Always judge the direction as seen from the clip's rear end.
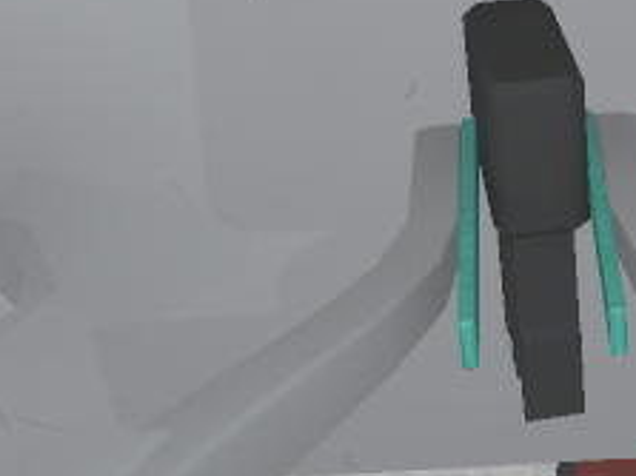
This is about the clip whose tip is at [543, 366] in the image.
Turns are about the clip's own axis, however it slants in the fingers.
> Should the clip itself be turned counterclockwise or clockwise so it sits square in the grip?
Clockwise
